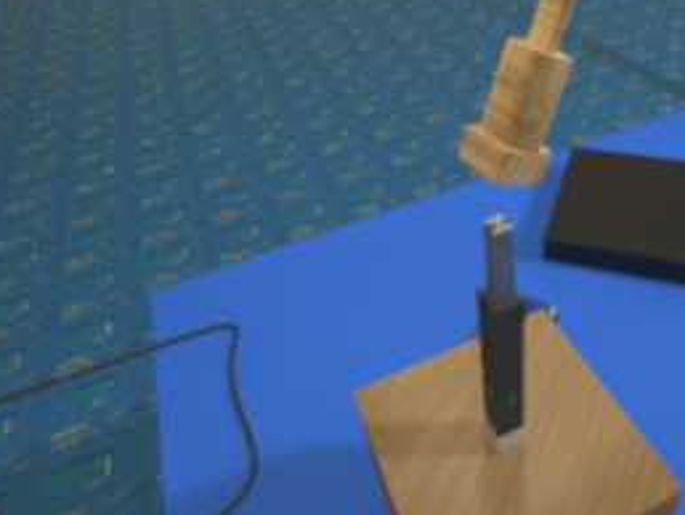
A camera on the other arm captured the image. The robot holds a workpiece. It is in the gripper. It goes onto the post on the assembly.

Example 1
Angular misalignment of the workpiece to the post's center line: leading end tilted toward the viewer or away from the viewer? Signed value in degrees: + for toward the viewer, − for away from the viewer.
16

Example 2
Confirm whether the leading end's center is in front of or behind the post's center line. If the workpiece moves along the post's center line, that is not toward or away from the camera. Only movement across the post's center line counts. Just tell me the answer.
In front

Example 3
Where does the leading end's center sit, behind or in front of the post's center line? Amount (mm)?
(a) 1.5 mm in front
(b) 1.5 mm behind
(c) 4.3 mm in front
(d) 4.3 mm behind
c

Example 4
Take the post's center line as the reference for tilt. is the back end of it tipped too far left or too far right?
right

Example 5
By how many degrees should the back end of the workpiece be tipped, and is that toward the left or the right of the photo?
19°, toward the left.

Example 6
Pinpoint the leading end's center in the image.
(498, 170)

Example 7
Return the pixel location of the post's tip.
(498, 221)

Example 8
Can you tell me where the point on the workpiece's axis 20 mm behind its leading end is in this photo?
(524, 95)

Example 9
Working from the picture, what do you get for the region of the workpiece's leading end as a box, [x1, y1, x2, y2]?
[456, 156, 541, 185]

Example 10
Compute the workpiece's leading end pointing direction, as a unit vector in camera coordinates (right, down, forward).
[-0.29, 0.89, 0.34]

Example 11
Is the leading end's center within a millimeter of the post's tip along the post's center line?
No

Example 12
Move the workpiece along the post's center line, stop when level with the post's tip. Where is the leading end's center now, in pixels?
(500, 232)

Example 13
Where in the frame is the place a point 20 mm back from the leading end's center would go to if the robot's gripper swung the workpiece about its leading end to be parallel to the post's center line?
(497, 100)

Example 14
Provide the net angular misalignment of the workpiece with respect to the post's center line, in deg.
25
